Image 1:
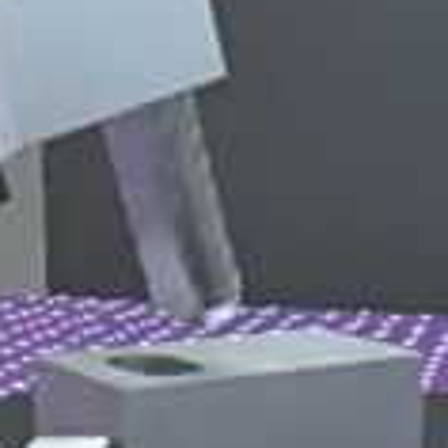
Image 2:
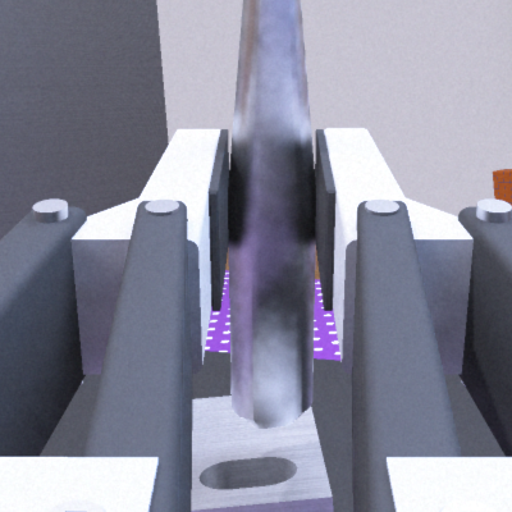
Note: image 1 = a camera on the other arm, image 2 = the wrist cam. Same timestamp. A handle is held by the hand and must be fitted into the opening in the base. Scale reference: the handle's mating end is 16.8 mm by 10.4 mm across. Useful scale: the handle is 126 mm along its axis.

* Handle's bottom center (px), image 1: (203, 317)
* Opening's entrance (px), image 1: (153, 364)
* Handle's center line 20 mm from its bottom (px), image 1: (171, 203)
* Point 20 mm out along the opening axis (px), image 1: (151, 244)
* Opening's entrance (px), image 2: (248, 472)
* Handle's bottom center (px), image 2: (272, 417)
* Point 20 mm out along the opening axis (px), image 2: (239, 372)
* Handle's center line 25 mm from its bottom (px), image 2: (272, 311)
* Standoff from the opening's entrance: 8 mm
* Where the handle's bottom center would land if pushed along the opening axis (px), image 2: (275, 457)
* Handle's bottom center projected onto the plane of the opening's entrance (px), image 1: (203, 366)
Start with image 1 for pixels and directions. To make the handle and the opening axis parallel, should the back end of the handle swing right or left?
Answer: Right
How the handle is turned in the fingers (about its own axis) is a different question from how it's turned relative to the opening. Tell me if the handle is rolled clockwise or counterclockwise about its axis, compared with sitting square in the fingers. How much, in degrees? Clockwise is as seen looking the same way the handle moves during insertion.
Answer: 12° counterclockwise
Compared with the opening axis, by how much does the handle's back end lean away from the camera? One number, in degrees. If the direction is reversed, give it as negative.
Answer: -13
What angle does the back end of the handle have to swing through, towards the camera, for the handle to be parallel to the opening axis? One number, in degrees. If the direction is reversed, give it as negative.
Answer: -13
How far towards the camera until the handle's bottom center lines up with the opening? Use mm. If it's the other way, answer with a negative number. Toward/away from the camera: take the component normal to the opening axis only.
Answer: -2
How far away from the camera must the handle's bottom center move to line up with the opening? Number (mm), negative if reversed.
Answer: 2
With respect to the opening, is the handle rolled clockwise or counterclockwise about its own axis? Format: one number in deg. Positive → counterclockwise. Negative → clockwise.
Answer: 10
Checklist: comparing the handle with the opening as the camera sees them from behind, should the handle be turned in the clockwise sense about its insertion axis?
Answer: Yes
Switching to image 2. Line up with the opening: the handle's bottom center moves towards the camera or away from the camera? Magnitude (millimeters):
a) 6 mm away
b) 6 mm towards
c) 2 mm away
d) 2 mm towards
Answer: b
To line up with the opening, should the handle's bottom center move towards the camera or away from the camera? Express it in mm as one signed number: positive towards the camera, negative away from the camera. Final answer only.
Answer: 6
